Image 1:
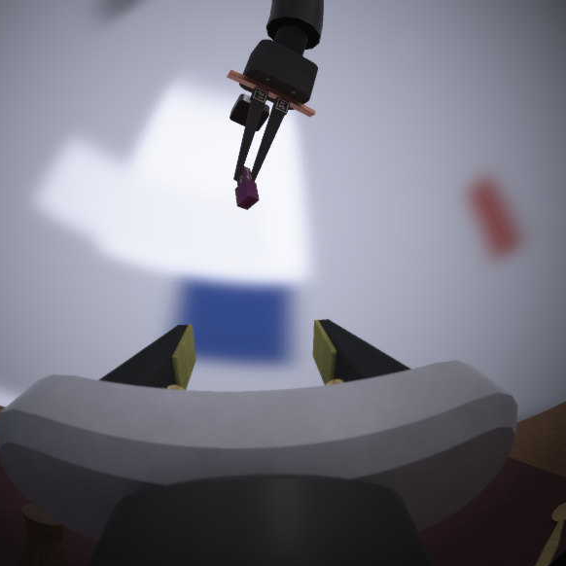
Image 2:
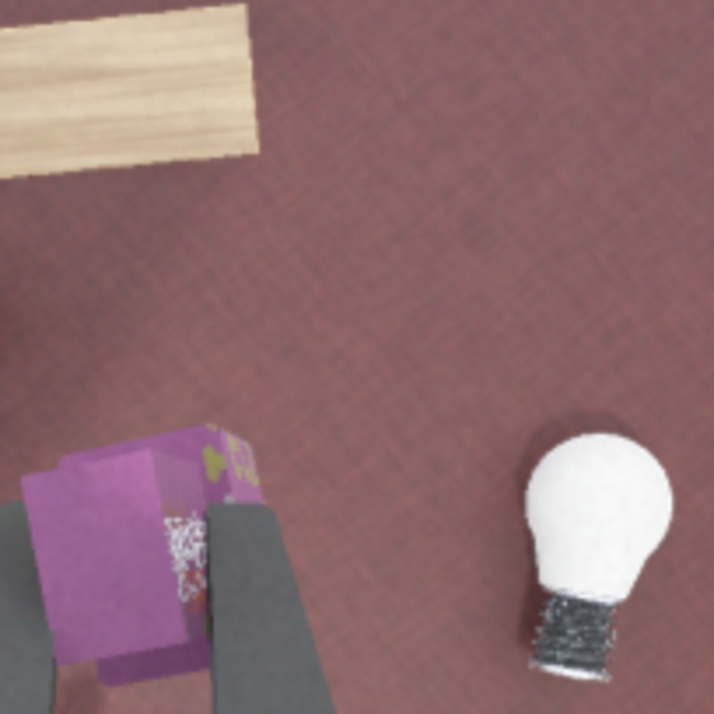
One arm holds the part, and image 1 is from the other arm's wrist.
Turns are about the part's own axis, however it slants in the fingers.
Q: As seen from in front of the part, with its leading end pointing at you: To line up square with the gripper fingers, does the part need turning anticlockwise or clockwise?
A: anticlockwise
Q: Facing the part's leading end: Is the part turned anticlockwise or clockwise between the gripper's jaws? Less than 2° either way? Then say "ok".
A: clockwise
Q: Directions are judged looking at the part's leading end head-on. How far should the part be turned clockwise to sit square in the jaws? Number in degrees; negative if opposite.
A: -12
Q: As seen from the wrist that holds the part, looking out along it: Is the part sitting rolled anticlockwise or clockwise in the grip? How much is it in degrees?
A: anticlockwise, 12°
